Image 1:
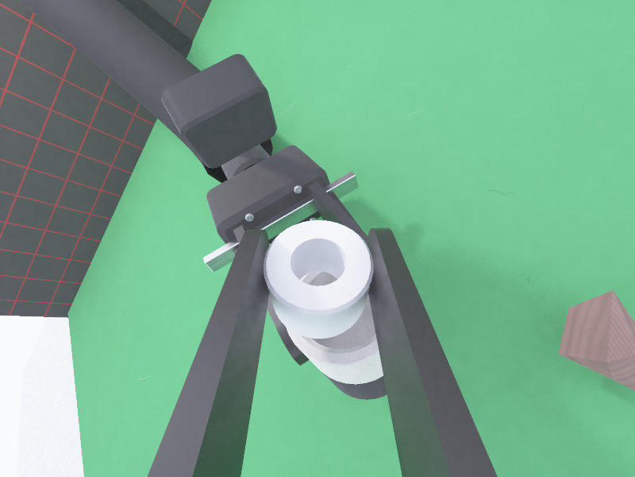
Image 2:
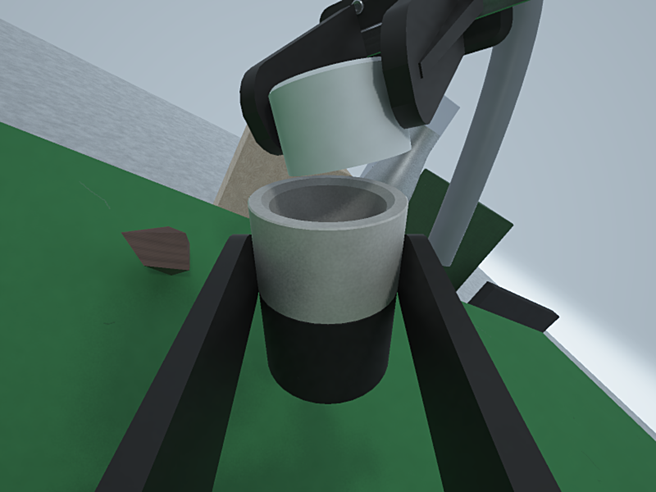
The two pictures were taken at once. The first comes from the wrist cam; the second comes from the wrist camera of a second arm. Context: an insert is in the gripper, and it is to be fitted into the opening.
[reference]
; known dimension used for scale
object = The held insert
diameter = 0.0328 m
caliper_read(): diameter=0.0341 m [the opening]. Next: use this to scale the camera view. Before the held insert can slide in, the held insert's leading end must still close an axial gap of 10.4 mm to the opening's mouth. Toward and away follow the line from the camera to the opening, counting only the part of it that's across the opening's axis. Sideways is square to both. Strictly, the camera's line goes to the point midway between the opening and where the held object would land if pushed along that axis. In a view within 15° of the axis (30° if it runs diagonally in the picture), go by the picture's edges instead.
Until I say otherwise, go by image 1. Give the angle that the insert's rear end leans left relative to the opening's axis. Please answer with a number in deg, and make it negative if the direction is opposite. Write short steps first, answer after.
Leading end at [318, 291]
20 mm back along its center line: [318, 261]
If it were straight, that would be at [301, 261]
The difference has a component of 15.0 px right
At about 3.36 px/mm, that's 15.0 / 3.36 = 4.5 mm
Its rear end leans asin(4.5 / 20) = 13° that way, so its leading end points left
So: -13
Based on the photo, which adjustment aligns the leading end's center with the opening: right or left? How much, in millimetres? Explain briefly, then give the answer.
Leading end at [318, 291], opening at [341, 301]
Gap along the axis ≈ 10.4 mm
Pushed straight in, it lands at [325, 304]
Its miss has a component of 15.0 px left
Scale that way ≈ 2.67 px/mm
Offset = 15.0 / 2.67 = 5.6 mm
So: 5.6 mm right
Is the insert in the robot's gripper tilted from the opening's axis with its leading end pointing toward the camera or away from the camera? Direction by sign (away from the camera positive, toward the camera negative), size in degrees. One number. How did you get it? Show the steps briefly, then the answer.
Leading end at [318, 291]
20 mm back along its center line: [318, 261]
If it were straight, that would be at [301, 261]
The difference has a component of 6.7 px toward the camera
At about 2.68 px/mm, that's 6.7 / 2.68 = 2.5 mm
Its rear end leans asin(2.5 / 20) = 7° that way, so its leading end points away from the camera
So: 7
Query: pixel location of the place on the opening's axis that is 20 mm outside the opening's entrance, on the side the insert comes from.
[328, 274]
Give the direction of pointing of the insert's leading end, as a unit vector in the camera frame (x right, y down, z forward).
[0.01, 0.59, 0.81]
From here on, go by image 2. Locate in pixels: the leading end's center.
[348, 161]
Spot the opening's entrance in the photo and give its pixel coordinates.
[327, 195]
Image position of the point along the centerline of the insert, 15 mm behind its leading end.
[337, 100]
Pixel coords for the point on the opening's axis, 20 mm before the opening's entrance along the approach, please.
[327, 121]
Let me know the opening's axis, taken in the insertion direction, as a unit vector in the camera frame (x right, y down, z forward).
[0.00, 0.88, 0.47]
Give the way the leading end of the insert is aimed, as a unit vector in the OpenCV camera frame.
[0.21, 0.92, 0.33]
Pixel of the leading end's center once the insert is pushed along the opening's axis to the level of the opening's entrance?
[347, 198]
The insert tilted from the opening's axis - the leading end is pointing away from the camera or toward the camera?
Toward
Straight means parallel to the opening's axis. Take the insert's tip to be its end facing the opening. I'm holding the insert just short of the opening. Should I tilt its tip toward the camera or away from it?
Away from the camera.
